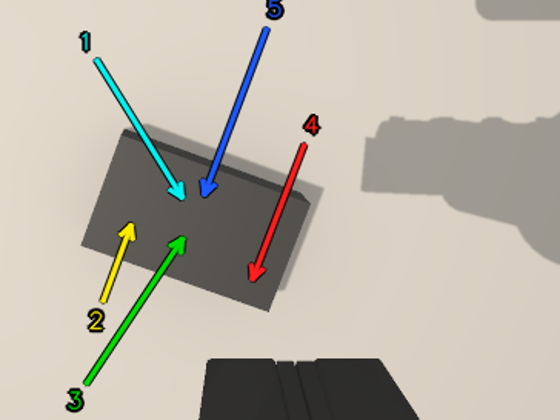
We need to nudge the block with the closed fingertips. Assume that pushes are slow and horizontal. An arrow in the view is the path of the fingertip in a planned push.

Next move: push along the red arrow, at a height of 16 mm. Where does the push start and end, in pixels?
From [304, 145] to [252, 278]

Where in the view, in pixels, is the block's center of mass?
[194, 218]

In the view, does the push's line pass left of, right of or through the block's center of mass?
Right of it

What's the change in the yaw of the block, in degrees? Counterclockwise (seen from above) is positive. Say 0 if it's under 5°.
-54
